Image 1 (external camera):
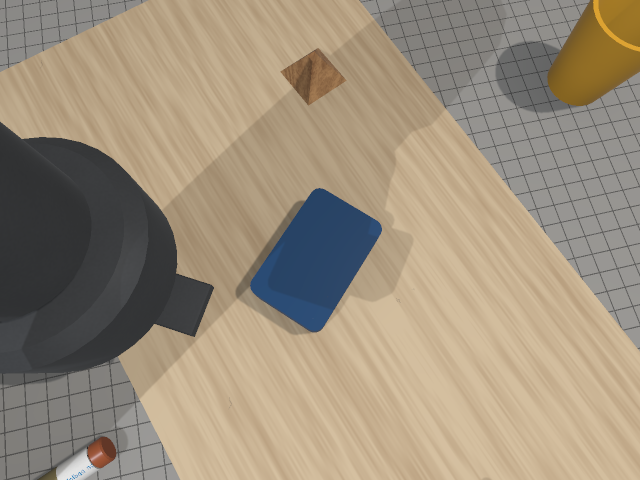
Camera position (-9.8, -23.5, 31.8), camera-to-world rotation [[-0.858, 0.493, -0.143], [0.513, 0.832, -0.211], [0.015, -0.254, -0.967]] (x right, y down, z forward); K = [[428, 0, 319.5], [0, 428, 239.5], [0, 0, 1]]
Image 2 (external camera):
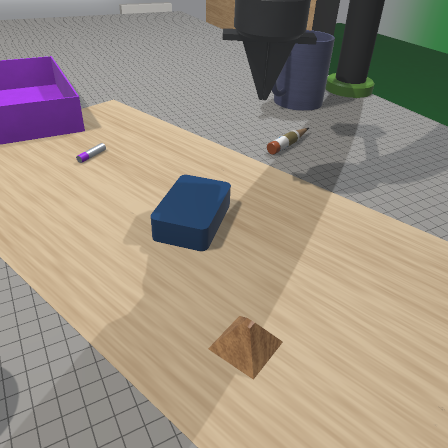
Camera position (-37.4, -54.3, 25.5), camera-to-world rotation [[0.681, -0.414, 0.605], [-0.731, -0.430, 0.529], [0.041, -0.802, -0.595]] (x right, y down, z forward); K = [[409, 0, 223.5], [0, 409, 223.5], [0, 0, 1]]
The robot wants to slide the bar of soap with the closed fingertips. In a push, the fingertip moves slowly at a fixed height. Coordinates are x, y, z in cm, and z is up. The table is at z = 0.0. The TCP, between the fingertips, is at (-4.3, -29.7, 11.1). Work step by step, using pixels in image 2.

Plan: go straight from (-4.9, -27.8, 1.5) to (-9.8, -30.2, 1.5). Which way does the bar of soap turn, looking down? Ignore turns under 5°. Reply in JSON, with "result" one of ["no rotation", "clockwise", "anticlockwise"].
Center of mass: (193, 210)
Path: (238, 176) to (225, 200)
Looking along the push, its line passes 2.8 cm left of the center of mass.
Pushing on the left turns it clockwise.
Answer: {"result": "clockwise"}
